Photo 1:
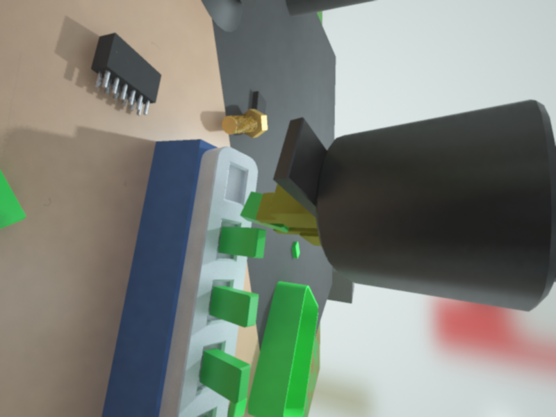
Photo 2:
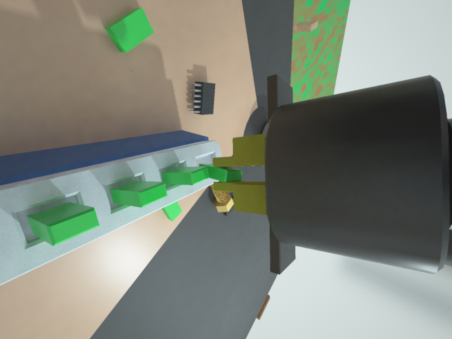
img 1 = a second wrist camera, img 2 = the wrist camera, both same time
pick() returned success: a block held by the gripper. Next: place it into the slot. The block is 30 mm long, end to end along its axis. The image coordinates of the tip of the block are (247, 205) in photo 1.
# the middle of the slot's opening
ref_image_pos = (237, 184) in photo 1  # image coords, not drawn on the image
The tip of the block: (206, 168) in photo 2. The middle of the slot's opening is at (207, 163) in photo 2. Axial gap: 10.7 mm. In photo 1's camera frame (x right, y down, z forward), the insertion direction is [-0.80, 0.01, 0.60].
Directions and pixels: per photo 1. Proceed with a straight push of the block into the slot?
No. Swing the block's rear end 13° toward the top of the picture and 4° to the near side, pivoting on its leading end. Twist it 14° counterclockwise, as seen from its rear end. Shift the block 13 mm toward the top of the picture and 3 mm to the far side. Then guide it straight in.

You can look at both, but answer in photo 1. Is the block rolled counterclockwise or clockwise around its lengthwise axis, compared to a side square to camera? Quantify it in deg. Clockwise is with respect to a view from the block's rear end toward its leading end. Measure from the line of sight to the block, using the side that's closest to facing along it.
Clockwise, 16°
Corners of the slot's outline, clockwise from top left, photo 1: (231, 163), (247, 170), (242, 203), (226, 198)
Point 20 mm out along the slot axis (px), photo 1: (261, 181)
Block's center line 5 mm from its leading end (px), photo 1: (254, 207)
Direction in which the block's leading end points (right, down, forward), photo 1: [-0.83, -0.21, 0.52]
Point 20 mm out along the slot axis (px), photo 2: (226, 163)
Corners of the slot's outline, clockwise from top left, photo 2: (196, 158), (214, 153), (217, 168), (200, 175)
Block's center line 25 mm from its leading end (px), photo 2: (229, 174)
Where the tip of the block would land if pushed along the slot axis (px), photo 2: (196, 169)
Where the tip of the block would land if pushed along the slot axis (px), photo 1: (235, 206)
